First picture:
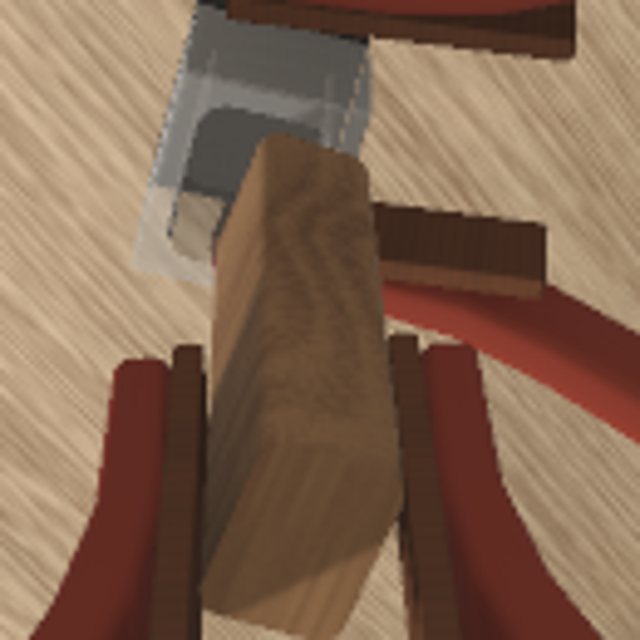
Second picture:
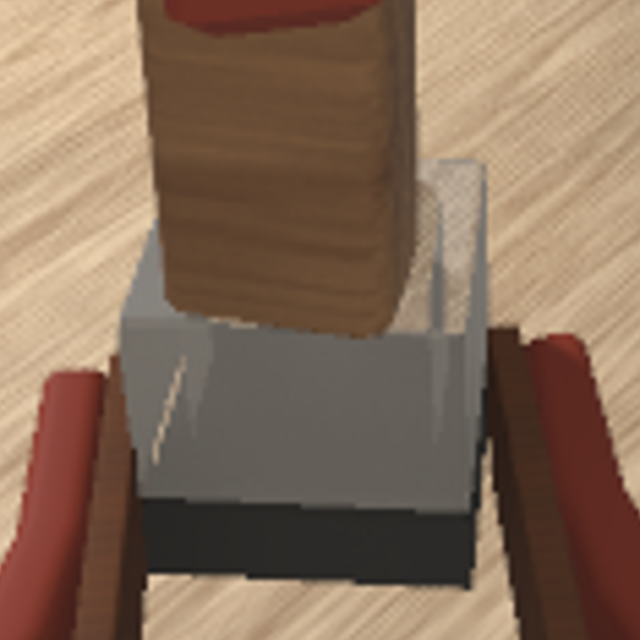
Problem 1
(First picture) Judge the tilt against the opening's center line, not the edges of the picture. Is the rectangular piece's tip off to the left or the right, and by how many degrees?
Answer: The left, 3°

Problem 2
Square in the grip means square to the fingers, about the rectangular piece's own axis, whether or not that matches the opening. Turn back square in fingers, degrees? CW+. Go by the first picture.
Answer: -23°

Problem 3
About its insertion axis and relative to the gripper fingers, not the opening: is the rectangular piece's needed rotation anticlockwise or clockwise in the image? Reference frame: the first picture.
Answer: anticlockwise

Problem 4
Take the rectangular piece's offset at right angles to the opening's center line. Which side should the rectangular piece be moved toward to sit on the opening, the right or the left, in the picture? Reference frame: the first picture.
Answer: left

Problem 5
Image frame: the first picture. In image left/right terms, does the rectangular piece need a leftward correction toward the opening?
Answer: Yes

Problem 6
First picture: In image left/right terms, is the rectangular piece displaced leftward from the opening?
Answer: No

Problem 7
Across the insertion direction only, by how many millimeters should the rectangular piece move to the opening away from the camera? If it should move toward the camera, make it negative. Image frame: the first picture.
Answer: -1.1 mm

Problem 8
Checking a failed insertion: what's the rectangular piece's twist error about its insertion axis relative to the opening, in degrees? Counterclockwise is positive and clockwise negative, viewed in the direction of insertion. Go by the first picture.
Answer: -6°

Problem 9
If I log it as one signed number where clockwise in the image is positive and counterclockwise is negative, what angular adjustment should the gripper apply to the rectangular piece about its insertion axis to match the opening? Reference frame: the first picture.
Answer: -6°

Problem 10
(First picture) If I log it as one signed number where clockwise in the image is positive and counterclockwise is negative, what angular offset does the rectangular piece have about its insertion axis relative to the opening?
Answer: 6°
